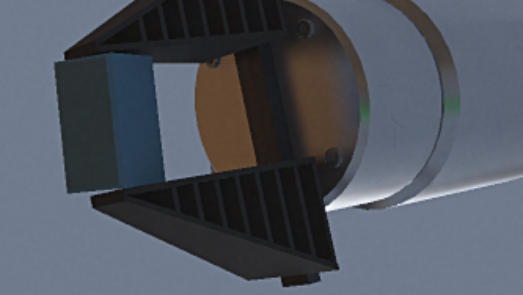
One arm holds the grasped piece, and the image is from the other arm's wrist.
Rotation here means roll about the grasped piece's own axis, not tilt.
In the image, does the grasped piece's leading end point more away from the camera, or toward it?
Toward
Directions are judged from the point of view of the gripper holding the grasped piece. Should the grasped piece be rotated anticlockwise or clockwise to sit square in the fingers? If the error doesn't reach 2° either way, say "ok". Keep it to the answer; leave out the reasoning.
Clockwise
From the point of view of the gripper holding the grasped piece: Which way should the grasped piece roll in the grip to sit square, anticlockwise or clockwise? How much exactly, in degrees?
Clockwise, 5°
